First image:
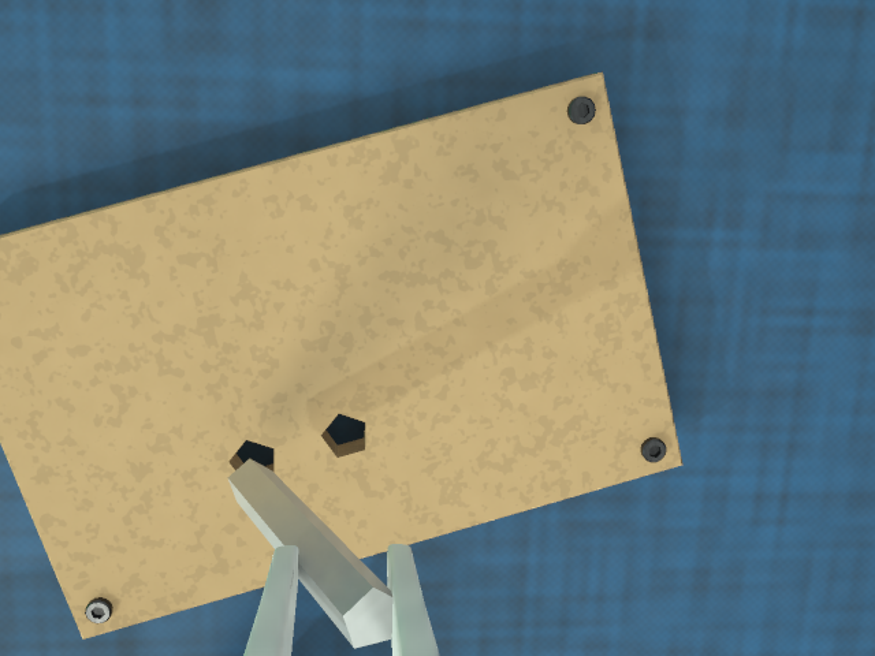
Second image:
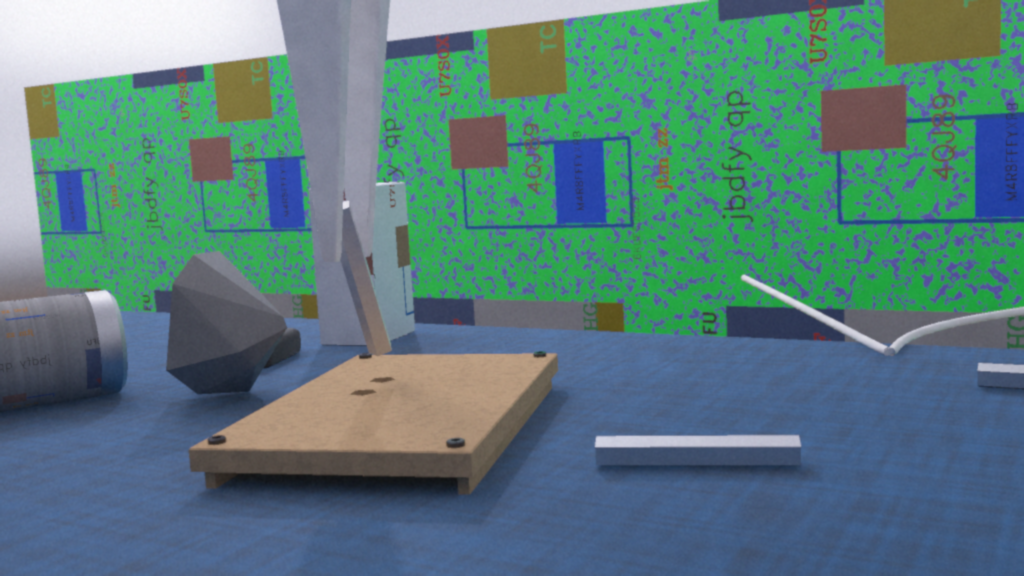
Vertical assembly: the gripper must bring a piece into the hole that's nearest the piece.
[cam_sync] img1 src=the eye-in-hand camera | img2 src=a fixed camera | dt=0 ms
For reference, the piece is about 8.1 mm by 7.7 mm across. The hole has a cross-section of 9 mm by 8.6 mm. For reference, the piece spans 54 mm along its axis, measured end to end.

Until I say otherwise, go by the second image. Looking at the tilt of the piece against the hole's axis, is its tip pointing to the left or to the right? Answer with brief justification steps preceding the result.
Tip at x=381, y=349
30 mm back along its center line: x=357, y=272
If it were straight, that would be at x=374, y=261
The difference has a component of 17.5 px to the left
At about 3.07 px/mm, that's 17.5 / 3.07 = 5.7 mm
Its rear end leans asin(5.7 / 30) = 11° that way, so its tip points to the right
So: right
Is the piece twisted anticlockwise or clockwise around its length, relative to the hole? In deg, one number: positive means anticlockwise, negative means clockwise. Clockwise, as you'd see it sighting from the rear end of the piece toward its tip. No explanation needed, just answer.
-17
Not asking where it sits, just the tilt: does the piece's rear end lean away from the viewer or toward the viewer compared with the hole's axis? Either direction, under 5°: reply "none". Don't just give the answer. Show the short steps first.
If it were straight, the piece would be seen about 80° from end-on
It's seen about 61° from end-on
Its rear end leans 80 - 61 = 19° toward the viewer, so its tip points away from the viewer
So: toward
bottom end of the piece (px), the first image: x=250, y=481
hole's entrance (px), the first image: x=253, y=462
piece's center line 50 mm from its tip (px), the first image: x=361, y=605
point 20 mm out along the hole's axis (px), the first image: x=242, y=507
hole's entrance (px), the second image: x=382, y=379
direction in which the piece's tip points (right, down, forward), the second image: [0.19, 0.86, 0.47]
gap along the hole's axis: 10.6 mm
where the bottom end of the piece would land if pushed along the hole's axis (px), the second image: x=383, y=380
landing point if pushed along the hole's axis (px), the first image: x=255, y=458
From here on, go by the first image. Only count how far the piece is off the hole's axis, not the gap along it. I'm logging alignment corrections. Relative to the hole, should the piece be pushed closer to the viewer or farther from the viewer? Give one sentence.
It should be pushed farther from the viewer.
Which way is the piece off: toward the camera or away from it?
Toward the camera, 0.7 mm.
